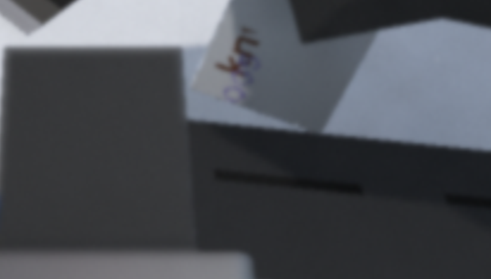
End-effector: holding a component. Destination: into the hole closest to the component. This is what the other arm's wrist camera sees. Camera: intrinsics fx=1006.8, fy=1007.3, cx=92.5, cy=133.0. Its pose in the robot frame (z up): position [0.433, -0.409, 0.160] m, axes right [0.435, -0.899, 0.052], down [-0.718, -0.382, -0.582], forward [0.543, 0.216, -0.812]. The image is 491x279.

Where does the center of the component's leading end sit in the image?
(255, 109)

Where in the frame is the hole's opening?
(288, 182)

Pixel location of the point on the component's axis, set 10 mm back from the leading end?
(280, 61)

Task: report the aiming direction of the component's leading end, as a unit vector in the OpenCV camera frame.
[-0.32, 0.78, 0.54]

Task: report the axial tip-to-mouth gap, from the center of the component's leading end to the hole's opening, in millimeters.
6.2

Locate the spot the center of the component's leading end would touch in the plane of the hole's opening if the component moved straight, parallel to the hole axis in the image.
(249, 138)

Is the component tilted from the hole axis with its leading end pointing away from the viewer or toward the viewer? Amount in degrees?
5° toward

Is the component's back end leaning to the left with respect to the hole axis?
No

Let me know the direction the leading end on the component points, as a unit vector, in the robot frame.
[-0.41, 0.10, -0.91]

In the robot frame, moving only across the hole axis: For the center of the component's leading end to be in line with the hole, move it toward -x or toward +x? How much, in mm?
8.0 mm -x

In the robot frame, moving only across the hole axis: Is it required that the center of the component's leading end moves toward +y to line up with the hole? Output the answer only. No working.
No

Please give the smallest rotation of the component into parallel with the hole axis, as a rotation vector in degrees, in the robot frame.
[-12, -7, 4]

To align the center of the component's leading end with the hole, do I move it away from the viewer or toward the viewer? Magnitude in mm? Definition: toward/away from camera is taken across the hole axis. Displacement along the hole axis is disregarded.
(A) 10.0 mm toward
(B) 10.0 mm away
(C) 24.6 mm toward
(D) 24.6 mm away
A

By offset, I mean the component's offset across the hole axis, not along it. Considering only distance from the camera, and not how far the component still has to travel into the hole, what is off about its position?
It is too far from the camera

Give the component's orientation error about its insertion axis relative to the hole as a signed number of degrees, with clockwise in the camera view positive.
3°
